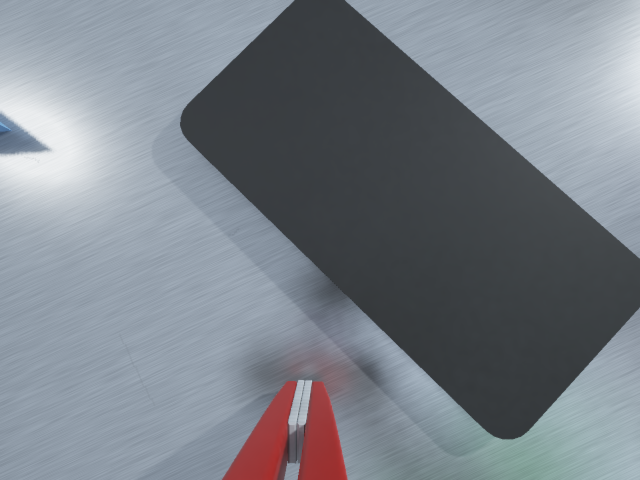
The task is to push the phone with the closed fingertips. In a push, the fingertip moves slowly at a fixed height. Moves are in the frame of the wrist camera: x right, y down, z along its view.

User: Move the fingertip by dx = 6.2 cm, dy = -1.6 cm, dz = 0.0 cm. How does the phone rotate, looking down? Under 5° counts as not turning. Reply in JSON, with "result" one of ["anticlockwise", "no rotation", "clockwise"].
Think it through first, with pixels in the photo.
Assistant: The push goes from (305, 396) to (485, 349).
In the photo, it goes mostly right.
The center of mass is at (404, 200).
The push's line passes below the center of mass.
Pushing right, below the center of mass, turns it counterclockwise.
Answer: {"result": "anticlockwise"}
